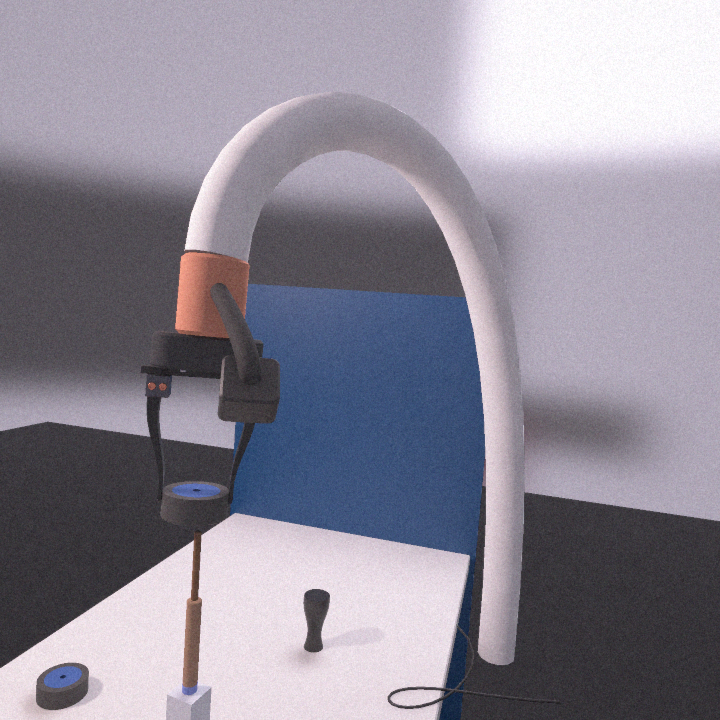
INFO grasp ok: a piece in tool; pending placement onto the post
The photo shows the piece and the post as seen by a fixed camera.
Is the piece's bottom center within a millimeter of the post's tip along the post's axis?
no
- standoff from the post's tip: 12.9 mm

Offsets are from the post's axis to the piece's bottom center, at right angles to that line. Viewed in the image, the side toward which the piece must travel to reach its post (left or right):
Right

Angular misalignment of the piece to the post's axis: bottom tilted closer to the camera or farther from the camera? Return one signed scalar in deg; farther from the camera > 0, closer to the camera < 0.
-1
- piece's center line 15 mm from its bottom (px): (195, 497)
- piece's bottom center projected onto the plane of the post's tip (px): (193, 530)
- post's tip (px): (198, 531)
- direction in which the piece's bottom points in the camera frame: [-0.10, 0.99, 0.05]
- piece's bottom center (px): (194, 515)
